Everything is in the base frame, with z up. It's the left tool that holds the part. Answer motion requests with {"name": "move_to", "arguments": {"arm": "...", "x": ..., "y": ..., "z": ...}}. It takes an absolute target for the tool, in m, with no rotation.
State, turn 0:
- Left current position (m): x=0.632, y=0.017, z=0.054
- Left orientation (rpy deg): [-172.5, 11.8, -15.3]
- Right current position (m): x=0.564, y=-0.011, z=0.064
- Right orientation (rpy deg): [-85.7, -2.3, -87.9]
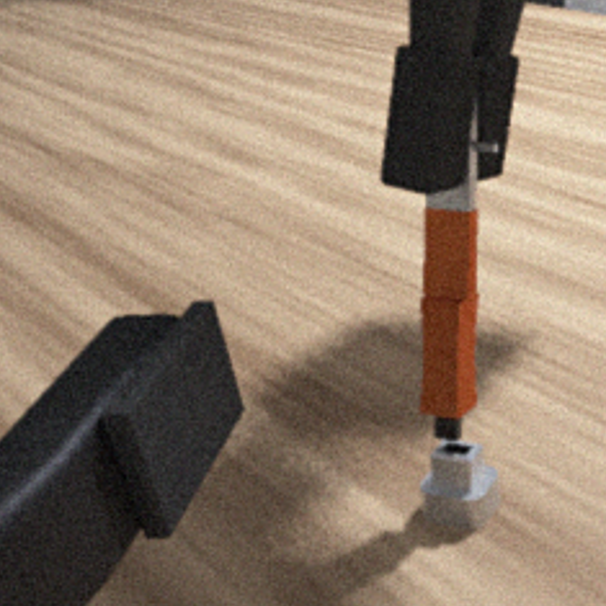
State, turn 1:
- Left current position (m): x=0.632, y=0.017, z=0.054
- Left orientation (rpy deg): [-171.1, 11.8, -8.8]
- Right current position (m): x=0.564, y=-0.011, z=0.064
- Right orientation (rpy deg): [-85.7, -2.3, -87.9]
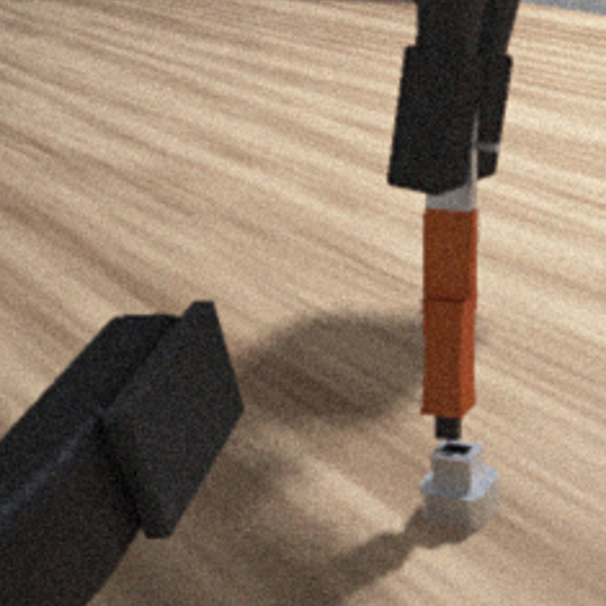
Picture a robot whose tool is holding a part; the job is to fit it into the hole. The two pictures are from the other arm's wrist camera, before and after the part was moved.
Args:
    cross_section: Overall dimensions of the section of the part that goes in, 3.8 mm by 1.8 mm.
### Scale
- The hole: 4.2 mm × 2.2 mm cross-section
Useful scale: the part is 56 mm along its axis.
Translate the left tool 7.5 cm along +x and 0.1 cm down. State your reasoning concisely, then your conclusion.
Now at x=0.632, y=0.017, z=0.054
Move by x=0.075, y=0.000, z=-0.001
x: 0.632 + 0.075 = 0.707
y: 0.017 + 0.000 = 0.017
z: 0.054 - 0.001 = 0.053
Answer: {"name": "move_to", "arguments": {"arm": "left", "x": 0.707, "y": 0.017, "z": 0.053}}
